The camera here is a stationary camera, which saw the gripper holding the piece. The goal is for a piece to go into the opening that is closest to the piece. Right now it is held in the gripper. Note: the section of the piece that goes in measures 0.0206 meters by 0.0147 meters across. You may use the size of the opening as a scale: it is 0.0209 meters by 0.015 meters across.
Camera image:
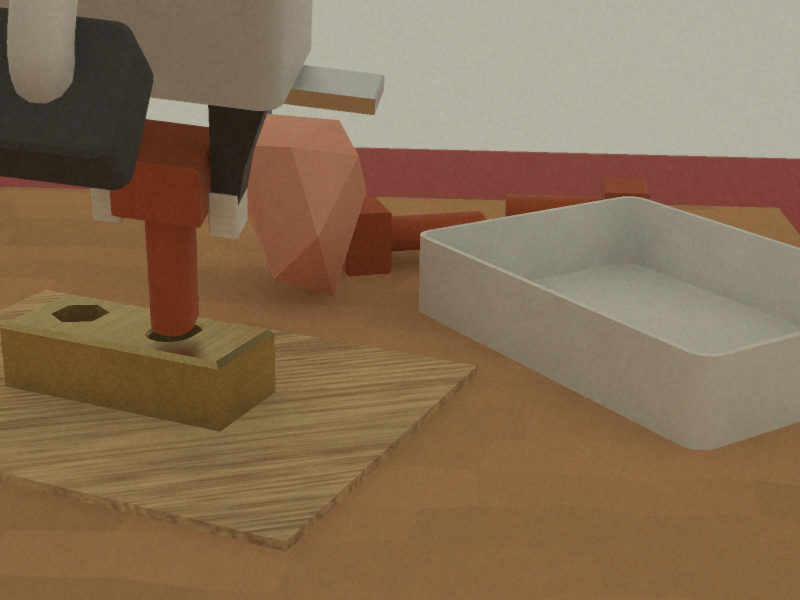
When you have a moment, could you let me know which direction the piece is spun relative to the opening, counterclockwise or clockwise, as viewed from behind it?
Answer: Counterclockwise

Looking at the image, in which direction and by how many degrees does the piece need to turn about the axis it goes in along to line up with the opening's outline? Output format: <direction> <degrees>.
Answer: clockwise 16

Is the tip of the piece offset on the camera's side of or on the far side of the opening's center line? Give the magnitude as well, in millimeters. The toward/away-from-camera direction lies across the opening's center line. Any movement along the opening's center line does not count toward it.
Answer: camera's side, 1.7 mm

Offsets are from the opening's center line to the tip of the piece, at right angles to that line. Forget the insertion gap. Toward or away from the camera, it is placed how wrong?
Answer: Too much toward the camera

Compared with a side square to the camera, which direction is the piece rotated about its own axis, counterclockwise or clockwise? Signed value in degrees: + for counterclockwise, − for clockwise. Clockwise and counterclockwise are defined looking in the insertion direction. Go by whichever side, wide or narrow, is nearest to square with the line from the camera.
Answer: -18

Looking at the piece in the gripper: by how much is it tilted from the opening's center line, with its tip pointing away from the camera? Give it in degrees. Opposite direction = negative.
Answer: +16

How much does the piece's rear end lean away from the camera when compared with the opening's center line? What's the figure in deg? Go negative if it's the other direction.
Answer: -16
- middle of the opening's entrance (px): x=175, y=330
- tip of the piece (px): x=175, y=318
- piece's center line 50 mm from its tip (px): x=169, y=192
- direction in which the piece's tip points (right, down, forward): [-0.06, 0.82, 0.58]
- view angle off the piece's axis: 54 deg
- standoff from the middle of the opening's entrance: 5.0 mm
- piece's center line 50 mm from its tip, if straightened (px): x=168, y=176
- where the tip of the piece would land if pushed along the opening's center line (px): x=175, y=332
